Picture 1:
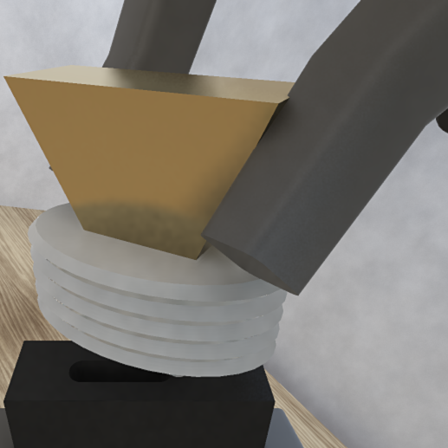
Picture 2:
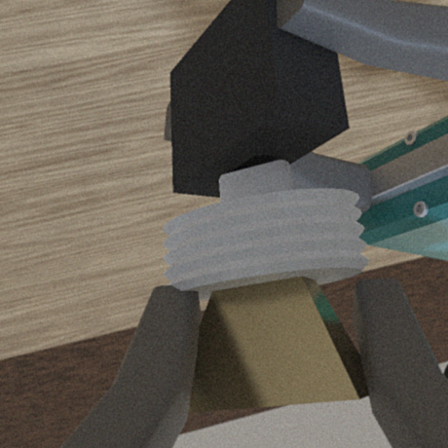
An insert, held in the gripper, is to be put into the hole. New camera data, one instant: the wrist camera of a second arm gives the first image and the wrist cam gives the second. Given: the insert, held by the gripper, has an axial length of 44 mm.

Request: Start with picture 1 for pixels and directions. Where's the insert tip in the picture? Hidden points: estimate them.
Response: [147, 358]
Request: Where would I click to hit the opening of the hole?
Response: [120, 371]
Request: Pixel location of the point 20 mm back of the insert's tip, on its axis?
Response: [149, 255]
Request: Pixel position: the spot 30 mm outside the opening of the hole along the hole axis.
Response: [115, 206]
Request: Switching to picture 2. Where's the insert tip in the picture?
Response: [253, 169]
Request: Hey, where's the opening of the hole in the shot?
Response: [246, 170]
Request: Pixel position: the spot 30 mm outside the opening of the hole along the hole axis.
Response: [258, 314]
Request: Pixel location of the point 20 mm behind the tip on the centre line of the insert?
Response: [262, 267]
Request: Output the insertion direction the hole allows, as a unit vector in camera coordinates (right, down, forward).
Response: [-0.10, -0.93, 0.36]
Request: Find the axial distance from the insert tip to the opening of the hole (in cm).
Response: 0.18
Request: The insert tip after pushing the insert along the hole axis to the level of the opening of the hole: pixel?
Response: [253, 161]
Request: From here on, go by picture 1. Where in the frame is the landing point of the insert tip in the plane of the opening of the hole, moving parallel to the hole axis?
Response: [147, 366]
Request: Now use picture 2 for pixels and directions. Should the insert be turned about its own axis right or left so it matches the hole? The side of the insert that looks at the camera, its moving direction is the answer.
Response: Left
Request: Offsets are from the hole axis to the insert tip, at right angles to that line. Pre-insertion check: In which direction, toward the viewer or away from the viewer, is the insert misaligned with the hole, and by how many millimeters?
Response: Toward the viewer, 4.7 mm
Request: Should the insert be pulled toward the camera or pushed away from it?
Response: pushed
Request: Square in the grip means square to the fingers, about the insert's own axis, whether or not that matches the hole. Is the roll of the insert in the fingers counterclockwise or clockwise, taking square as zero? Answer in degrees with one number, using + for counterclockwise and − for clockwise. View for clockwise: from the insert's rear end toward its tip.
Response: 24.6
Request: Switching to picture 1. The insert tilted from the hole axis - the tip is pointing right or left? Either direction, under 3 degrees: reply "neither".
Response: neither
